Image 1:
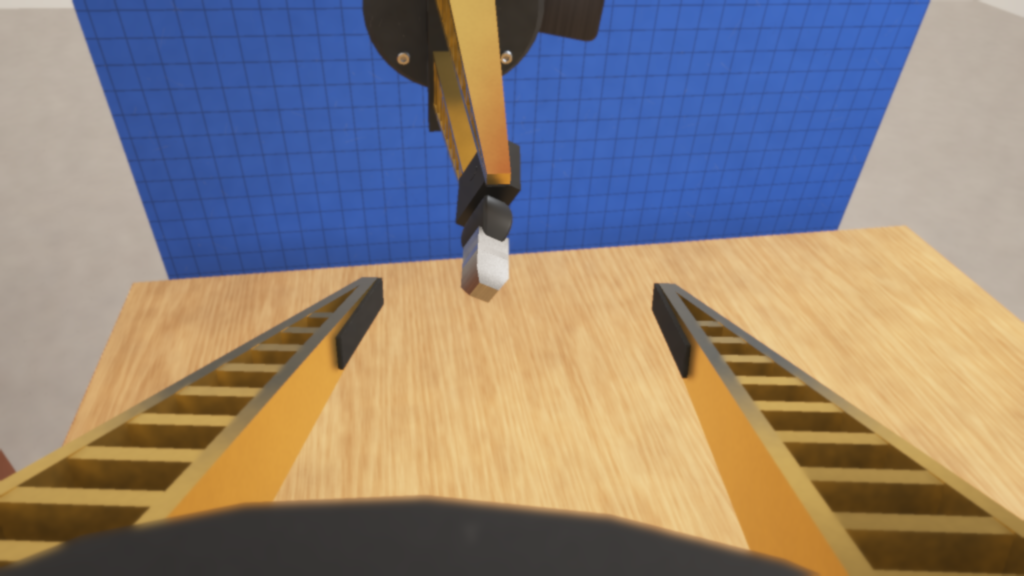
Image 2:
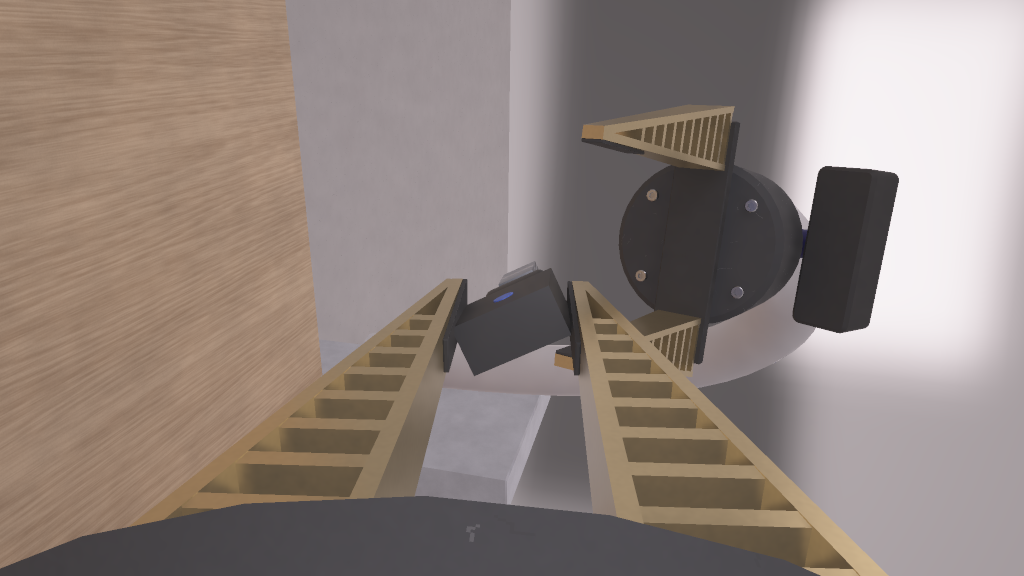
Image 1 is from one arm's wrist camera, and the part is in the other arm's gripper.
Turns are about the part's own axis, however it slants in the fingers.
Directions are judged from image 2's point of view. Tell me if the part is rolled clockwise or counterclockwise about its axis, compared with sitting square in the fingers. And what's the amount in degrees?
Counterclockwise, 26°
